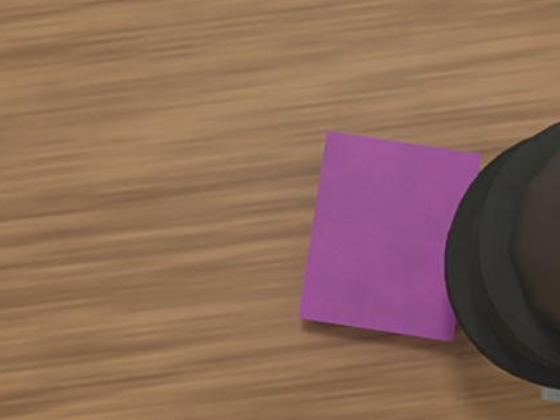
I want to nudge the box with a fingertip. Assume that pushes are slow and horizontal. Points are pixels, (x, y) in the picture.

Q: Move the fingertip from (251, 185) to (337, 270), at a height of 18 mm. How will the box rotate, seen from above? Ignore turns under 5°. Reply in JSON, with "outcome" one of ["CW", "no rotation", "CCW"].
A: {"outcome": "CCW"}
